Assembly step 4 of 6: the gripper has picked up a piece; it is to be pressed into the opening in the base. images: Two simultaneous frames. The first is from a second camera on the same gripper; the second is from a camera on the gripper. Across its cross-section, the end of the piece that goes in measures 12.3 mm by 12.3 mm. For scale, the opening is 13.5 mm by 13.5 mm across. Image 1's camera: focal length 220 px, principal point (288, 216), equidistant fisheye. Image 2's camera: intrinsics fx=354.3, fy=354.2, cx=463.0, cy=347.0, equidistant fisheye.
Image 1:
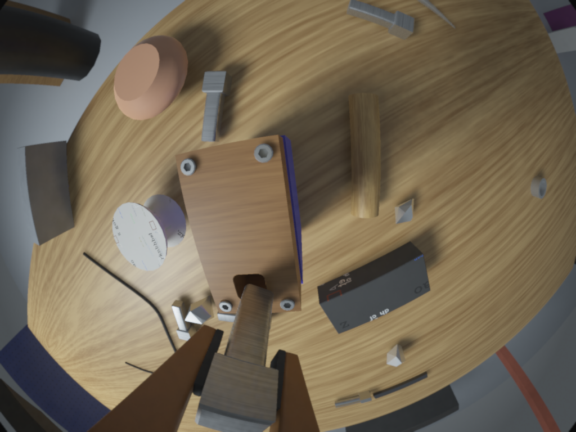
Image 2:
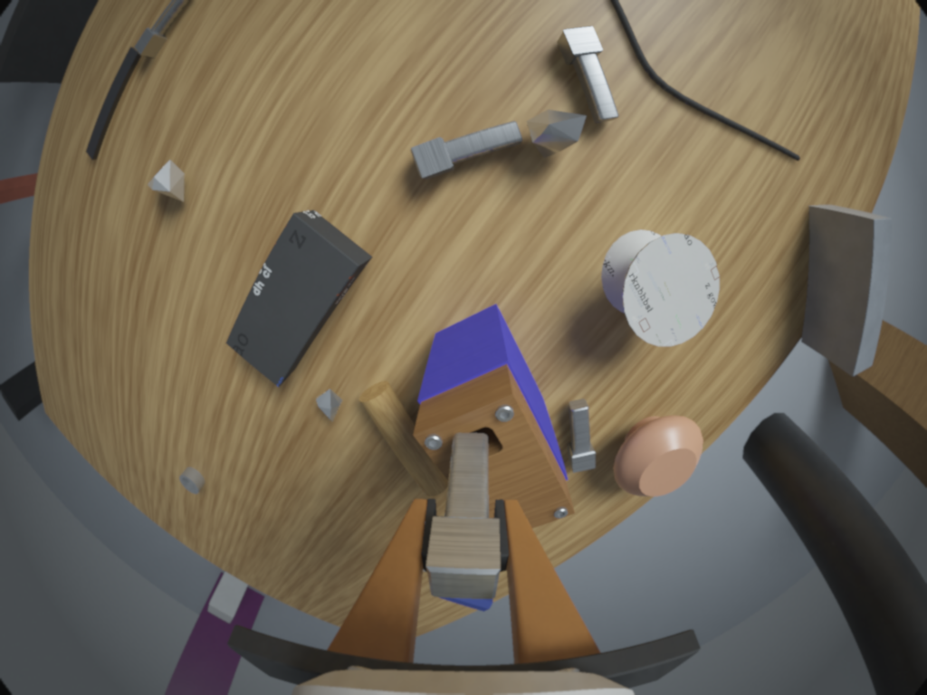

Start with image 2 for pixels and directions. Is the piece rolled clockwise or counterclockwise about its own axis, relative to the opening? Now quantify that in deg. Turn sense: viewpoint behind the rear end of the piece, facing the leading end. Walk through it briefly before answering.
Across its leading end, its midline runs from (455, 444) to (485, 445)
Matched to the opening, that would run from (457, 449) to (484, 439)
So it's rolled about 28° clockwise
So: 28° clockwise

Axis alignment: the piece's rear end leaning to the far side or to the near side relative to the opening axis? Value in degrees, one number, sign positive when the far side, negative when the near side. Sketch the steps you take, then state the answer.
Leading end at (470, 444)
50 mm back along its center line: (464, 568)
If it were straight, that would be at (468, 565)
The difference has a component of 2.8 px to the far side
At about 1.87 px/mm, that's 2.8 / 1.87 = 1.5 mm
Its rear end leans asin(1.5 / 50) = 2° that way, so its leading end points to the near side
So: 2

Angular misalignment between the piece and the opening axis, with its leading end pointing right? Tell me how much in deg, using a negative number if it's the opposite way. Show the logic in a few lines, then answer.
Leading end at (470, 444)
50 mm back along its center line: (464, 568)
If it were straight, that would be at (468, 565)
The difference has a component of 4.5 px left
At about 3.92 px/mm, that's 4.5 / 3.92 = 1.1 mm
Its rear end leans asin(1.1 / 50) = 1° that way, so its leading end points right
So: 1

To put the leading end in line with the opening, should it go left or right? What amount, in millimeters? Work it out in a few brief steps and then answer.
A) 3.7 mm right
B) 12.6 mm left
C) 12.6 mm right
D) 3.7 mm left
Leading end at (470, 444), opening at (480, 444)
Gap along the axis ≈ 2.5 mm
Pushed straight in, it lands at (470, 440)
Its miss has a component of 10.2 px left
Scale that way ≈ 2.73 px/mm
Offset = 10.2 / 2.73 = 3.7 mm
So: A

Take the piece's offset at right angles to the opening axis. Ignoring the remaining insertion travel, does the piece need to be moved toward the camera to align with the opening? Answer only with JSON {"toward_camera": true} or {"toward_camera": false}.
{"toward_camera": false}

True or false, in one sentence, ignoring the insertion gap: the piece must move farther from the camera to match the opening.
True, it must move farther from the camera.
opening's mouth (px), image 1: (250, 287)
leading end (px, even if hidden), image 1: (256, 297)
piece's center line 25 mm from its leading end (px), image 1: (247, 341)
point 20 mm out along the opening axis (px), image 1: (240, 320)
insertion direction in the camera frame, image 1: [0.04, -0.31, 0.95]
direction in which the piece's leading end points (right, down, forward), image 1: [0.01, -0.29, 0.96]
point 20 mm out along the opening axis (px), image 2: (481, 483)
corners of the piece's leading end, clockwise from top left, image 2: (455, 432), (486, 433), (485, 456), (455, 455)
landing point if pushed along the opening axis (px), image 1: (257, 293)

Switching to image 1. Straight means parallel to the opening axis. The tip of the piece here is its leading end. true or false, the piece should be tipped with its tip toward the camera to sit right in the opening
true

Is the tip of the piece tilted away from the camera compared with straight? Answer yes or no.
yes
